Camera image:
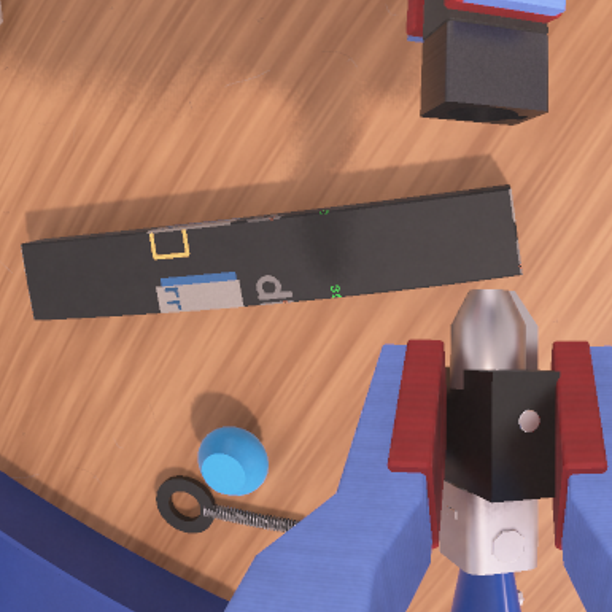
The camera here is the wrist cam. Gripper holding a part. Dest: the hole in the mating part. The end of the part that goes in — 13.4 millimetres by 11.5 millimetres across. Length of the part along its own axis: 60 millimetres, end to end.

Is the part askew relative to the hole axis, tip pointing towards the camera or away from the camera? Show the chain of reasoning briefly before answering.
If it were straight, the part would be seen about 92° from end-on
It's seen about 86° from end-on
Its rear end leans 92 - 86 = 6° towards the camera, so its tip points away from the camera
Final answer: Away
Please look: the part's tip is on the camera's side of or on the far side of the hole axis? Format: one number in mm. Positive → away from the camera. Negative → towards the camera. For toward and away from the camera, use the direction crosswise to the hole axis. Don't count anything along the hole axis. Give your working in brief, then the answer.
Tip at (488, 290), hole at (482, 114)
Gap along the axis ≈ 28.7 mm
Pushed straight in, it lands at (491, 106)
Its miss has a component of 8.2 px towards the camera
Scale that way ≈ 1.25 px/mm
Offset = 8.2 / 1.25 = 6.6 mm
Final answer: -6.6
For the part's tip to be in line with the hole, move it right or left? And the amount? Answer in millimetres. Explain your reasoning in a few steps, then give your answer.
Tip at (488, 290), hole at (482, 114)
Gap along the axis ≈ 28.7 mm
Pushed straight in, it lands at (491, 106)
Its miss has a component of 8.3 px right
Scale that way ≈ 6.2 px/mm
Offset = 8.3 / 6.2 = 1.3 mm
Final answer: Left, 1.3 mm
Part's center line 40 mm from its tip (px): (487, 546)
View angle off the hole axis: 79°
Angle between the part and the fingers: 50°
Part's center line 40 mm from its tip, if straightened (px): (486, 537)
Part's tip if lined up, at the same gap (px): (480, 288)
